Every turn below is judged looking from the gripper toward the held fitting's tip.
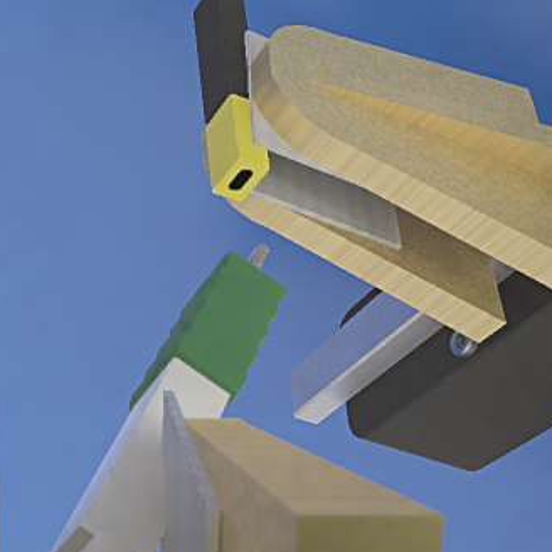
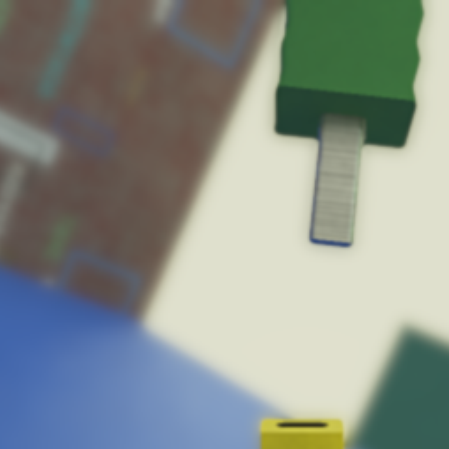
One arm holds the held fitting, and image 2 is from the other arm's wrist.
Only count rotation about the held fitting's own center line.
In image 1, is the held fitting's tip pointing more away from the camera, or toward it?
away
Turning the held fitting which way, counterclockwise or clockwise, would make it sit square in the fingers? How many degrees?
counterclockwise, 27 degrees
